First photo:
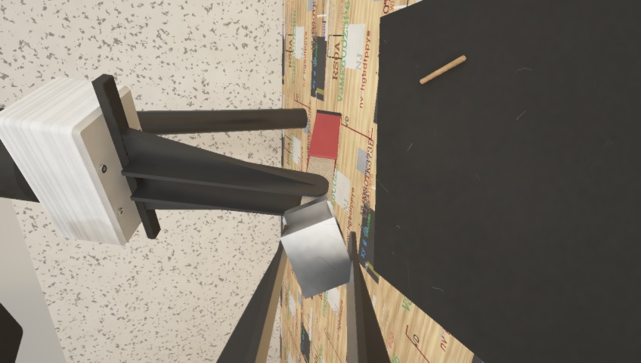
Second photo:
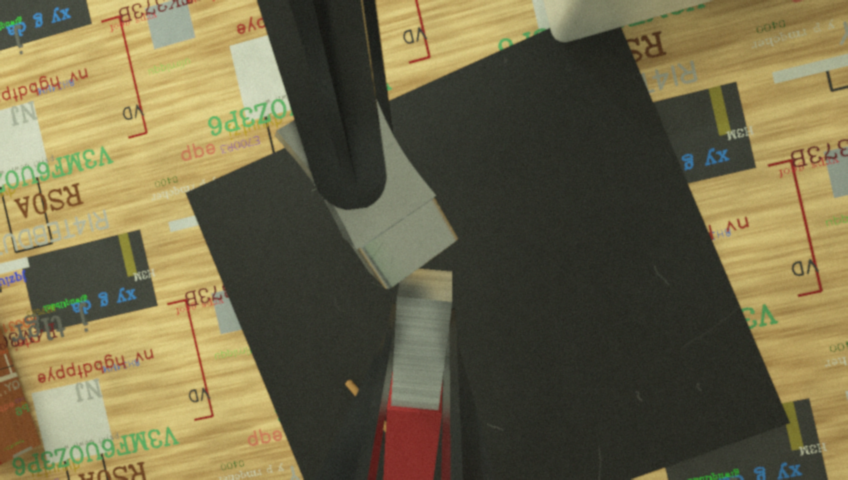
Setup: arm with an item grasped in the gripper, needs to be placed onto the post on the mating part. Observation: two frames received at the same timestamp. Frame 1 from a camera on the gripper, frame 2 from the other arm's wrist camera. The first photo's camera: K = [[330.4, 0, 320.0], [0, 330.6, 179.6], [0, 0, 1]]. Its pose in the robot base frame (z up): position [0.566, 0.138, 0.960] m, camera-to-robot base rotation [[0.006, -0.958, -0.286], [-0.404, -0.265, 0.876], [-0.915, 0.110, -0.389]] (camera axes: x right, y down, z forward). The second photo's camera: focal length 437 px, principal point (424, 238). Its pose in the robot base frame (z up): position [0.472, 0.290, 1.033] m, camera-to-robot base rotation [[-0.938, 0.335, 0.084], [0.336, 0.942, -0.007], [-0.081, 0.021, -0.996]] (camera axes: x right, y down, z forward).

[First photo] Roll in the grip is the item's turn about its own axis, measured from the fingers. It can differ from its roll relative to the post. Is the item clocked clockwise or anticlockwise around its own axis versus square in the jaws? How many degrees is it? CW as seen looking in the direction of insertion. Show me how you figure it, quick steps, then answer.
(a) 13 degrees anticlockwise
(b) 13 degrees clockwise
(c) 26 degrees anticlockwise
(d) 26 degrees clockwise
Across its leading end, its midline runs from (291, 233) to (335, 216)
Square in the fingers, that would run from (289, 223) to (336, 226)
So it's rolled about 26° anticlockwise
Answer: c
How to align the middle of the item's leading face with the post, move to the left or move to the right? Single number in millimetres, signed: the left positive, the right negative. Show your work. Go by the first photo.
Leading end at (313, 224), post at (313, 218)
Gap along the axis ≈ 9.7 mm
Pushed straight on, it lands at (315, 212)
Its miss has a component of 0.7 px to the right
Scale that way ≈ 1.73 px/mm
Offset = 0.7 / 1.73 = 0.4 mm
Answer: 0.4
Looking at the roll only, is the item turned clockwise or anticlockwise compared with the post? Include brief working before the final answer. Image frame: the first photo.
Across its leading end, its midline runs from (291, 233) to (335, 216)
Matched to the post, that would run from (289, 222) to (336, 227)
So it's rolled about 27° anticlockwise
Answer: anticlockwise
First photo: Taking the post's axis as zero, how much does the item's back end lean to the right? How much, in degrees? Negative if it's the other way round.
5
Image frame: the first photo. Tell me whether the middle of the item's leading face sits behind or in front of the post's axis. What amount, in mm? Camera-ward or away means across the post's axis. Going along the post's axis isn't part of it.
in front, 5.5 mm
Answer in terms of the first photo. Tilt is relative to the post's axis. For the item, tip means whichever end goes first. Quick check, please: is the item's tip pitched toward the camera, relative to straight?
No
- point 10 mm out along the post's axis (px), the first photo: (311, 231)
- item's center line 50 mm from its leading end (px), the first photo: (319, 257)
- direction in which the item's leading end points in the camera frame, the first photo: [-0.07, -0.13, 0.99]
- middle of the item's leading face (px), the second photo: (410, 255)
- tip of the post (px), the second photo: (425, 283)
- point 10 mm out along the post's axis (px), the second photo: (428, 257)
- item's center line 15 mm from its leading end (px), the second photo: (386, 216)
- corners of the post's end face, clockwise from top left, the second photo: (402, 267), (451, 271), (452, 301), (396, 296)
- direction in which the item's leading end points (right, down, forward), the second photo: [0.49, 0.81, 0.32]
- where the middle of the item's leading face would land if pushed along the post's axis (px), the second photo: (409, 281)
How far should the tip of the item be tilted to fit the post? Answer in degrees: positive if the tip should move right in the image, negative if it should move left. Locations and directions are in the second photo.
-34°
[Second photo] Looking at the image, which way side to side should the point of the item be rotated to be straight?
Left
